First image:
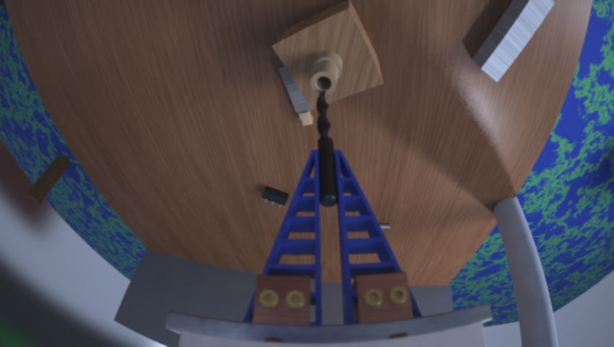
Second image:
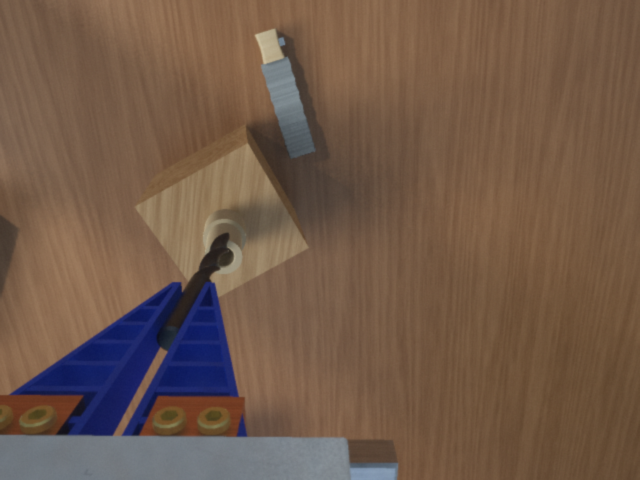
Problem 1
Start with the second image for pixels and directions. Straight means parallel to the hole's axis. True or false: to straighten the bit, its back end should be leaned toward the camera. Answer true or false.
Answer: false
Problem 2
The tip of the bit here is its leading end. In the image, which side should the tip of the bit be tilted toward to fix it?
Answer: Left
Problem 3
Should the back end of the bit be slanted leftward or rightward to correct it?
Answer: It should be slanted rightward.
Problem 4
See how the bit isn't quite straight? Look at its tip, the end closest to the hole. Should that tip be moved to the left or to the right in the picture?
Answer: Left
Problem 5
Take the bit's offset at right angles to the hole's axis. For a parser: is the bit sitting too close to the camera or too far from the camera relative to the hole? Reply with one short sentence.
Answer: It is too close to the camera.
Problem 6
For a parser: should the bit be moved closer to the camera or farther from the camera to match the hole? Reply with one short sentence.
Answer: It should be moved farther from the camera.
